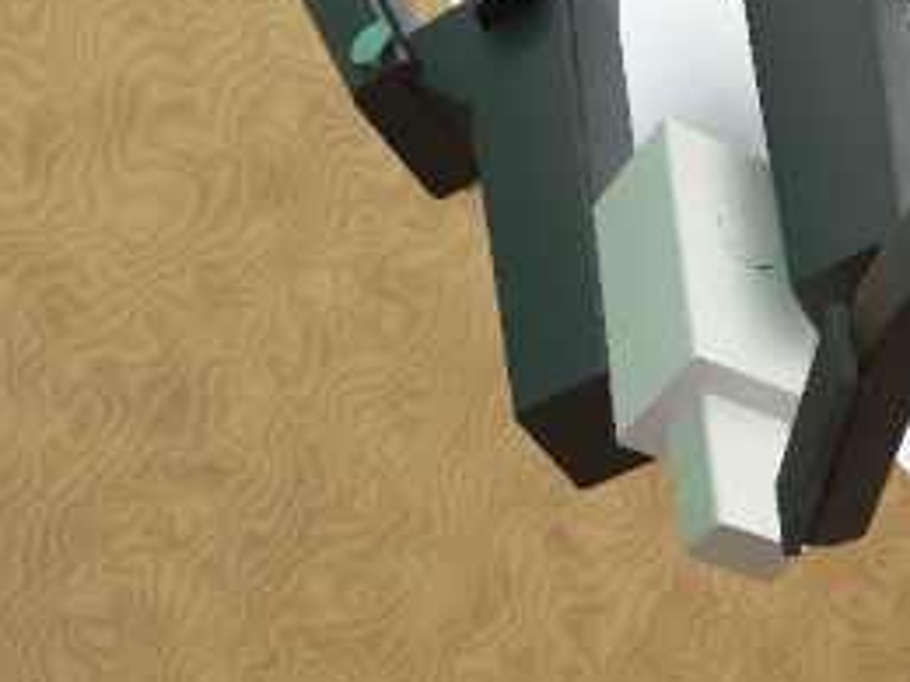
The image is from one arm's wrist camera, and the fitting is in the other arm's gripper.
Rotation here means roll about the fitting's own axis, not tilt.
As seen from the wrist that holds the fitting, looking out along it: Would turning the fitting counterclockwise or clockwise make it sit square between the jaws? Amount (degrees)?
Counterclockwise, 28°
